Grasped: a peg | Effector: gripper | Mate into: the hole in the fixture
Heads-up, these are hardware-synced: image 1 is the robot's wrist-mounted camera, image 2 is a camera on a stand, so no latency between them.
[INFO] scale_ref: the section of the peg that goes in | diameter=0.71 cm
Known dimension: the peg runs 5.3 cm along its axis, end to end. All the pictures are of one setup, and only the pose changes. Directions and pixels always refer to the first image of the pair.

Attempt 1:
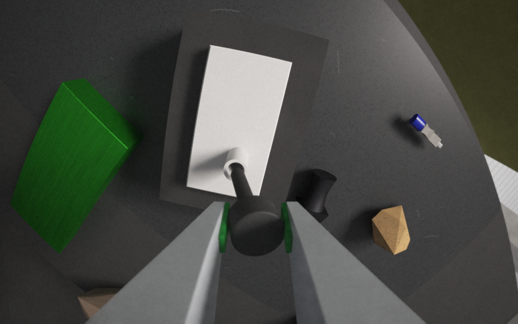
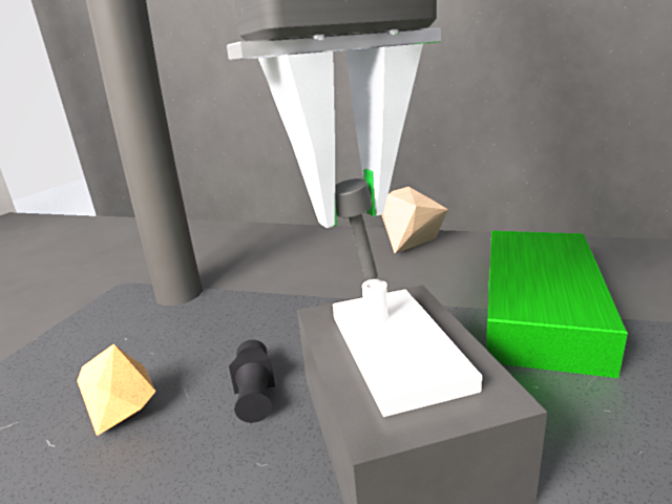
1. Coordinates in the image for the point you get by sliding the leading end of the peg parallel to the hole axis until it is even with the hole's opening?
[238, 170]

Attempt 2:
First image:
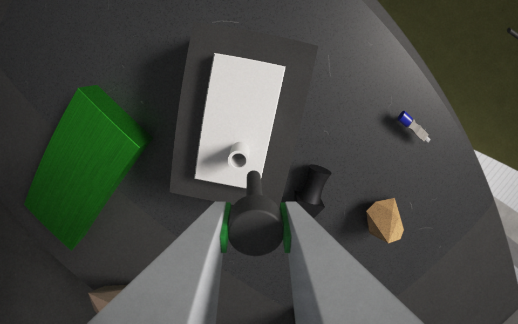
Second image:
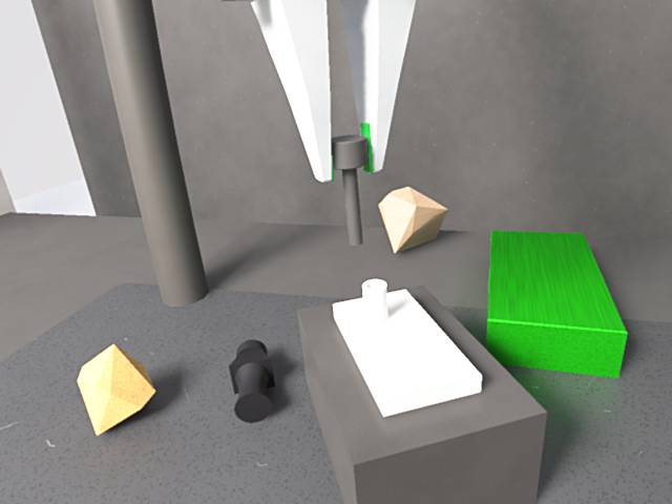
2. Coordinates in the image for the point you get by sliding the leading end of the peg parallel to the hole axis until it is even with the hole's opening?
[254, 160]

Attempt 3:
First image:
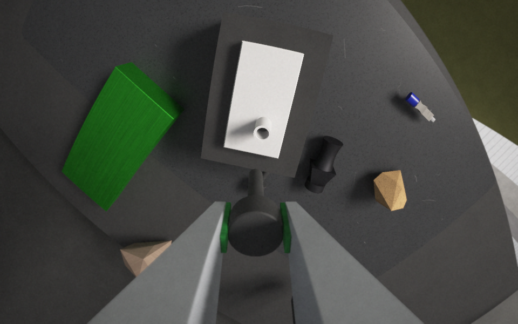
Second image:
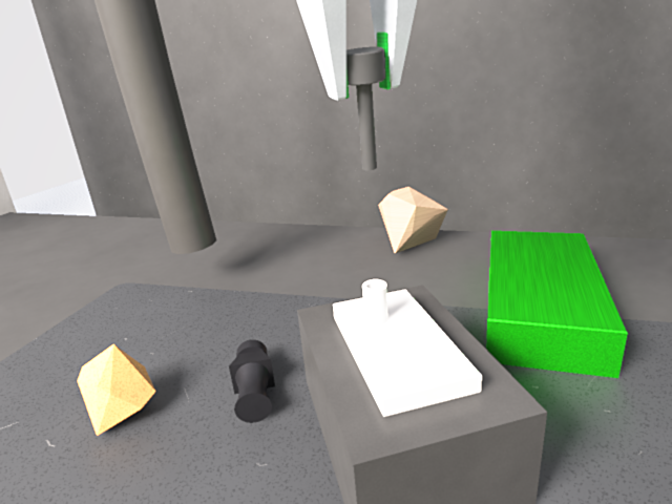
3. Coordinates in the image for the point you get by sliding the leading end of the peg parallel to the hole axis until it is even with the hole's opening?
[262, 131]

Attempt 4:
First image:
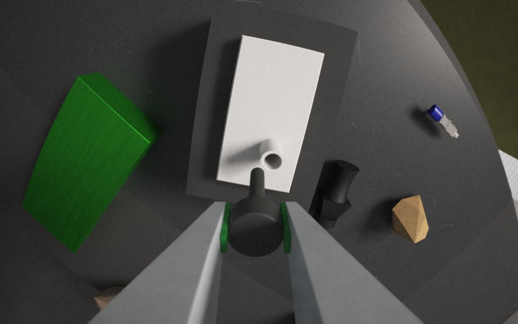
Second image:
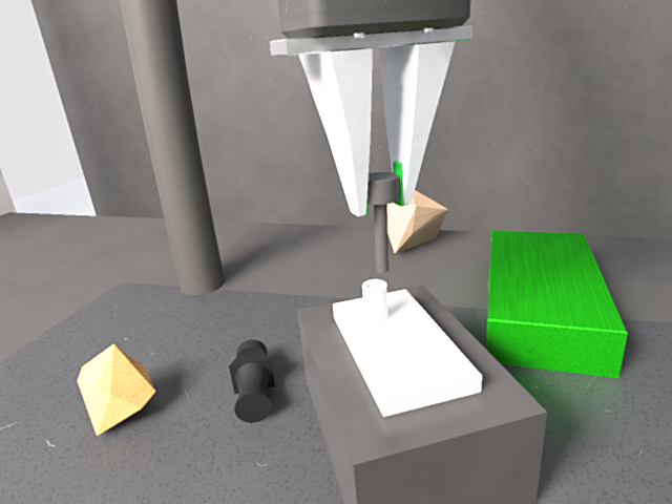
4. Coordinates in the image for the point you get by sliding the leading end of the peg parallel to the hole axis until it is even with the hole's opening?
[257, 169]

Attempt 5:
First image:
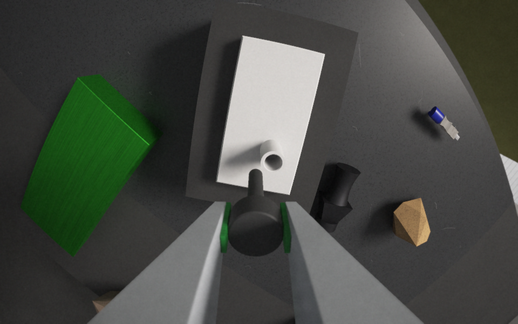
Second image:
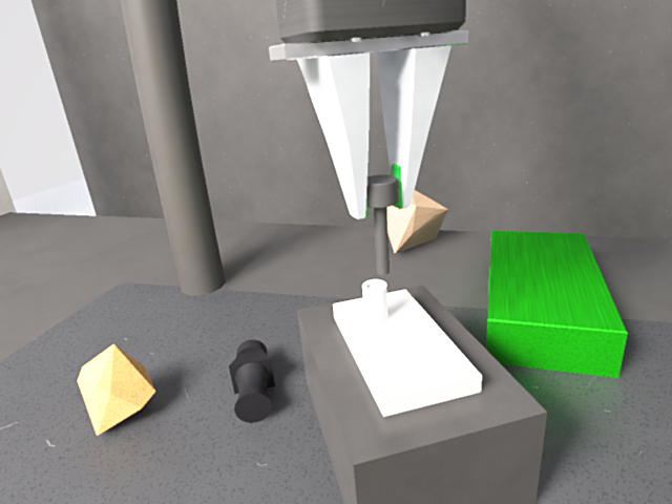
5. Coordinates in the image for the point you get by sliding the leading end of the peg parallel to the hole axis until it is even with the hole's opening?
[255, 172]
